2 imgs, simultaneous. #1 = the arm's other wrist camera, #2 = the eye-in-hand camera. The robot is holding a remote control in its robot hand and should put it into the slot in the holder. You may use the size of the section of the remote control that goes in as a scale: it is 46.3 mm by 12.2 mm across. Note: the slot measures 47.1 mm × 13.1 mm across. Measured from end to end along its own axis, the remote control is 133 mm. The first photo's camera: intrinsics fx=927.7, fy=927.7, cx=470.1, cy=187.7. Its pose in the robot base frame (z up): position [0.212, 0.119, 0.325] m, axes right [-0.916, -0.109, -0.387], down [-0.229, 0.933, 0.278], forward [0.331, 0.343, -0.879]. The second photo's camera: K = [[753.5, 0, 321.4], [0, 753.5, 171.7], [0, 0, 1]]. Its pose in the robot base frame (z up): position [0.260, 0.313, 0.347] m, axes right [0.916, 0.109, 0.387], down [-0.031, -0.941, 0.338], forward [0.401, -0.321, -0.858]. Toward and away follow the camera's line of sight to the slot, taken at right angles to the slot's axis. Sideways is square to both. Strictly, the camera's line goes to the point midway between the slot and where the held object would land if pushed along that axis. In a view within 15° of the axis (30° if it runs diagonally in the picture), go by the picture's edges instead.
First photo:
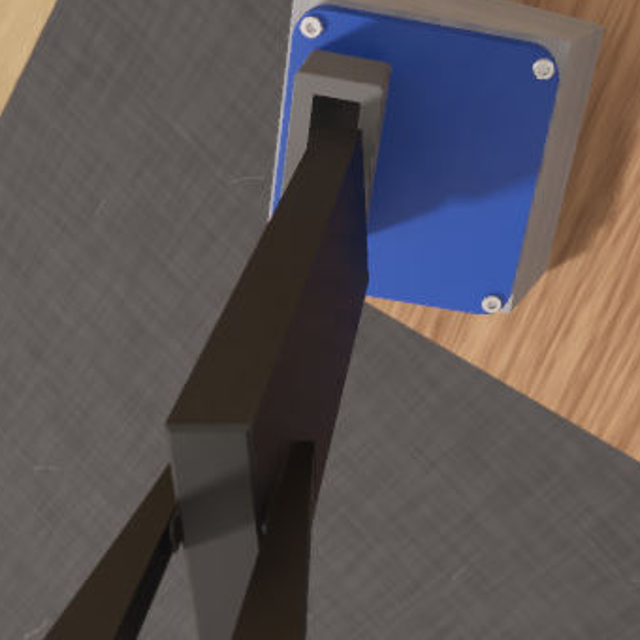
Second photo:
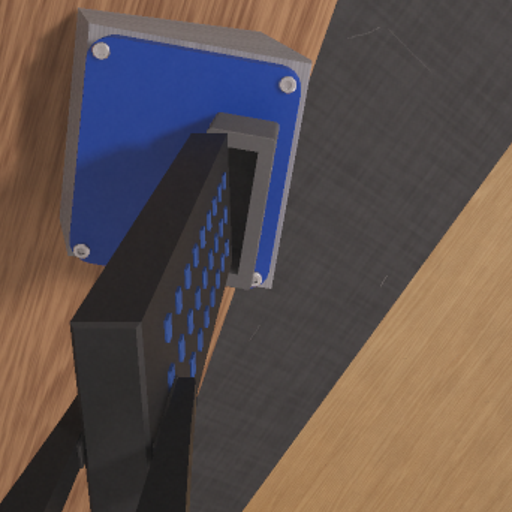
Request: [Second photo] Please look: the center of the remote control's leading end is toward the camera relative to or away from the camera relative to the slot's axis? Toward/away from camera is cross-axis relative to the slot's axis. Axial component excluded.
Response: Toward
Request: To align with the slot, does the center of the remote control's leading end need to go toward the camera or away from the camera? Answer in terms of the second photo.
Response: Away
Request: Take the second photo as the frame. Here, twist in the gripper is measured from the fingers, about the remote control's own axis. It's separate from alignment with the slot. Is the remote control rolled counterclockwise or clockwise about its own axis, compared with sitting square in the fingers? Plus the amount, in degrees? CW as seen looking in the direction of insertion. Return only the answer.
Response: 0.0 degrees
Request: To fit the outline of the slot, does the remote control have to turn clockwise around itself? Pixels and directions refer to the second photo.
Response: Yes
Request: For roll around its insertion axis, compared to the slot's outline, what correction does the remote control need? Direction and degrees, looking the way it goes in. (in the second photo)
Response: Clockwise 10.5°
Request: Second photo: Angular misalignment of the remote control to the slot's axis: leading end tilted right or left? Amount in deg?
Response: 0.0 degrees
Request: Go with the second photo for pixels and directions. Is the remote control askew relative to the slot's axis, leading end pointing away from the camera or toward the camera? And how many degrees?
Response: 0.0 degrees
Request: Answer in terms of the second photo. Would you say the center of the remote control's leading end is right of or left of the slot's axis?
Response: Left
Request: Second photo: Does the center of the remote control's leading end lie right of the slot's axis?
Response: No
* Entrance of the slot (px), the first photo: (326, 177)
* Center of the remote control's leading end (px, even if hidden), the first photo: (344, 206)
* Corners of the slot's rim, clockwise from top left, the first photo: (313, 94), (360, 102), (338, 255), (294, 247)
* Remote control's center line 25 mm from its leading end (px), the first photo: (330, 244)
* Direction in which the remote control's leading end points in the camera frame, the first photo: [0.01, -0.37, 0.93]
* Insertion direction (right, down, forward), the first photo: [0.01, -0.37, 0.93]
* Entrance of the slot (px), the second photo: (229, 211)
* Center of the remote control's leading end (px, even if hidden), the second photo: (212, 197)
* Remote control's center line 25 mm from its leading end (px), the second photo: (202, 223)
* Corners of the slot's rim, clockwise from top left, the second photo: (220, 145), (258, 152), (237, 274), (202, 268)
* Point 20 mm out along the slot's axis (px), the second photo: (223, 232)
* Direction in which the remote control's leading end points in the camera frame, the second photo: [-0.01, -0.29, 0.96]
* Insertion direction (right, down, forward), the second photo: [-0.01, -0.29, 0.96]
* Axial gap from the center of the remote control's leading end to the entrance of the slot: 4.4 mm
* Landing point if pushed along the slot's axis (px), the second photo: (214, 193)
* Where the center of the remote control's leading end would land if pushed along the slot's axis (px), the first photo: (346, 200)
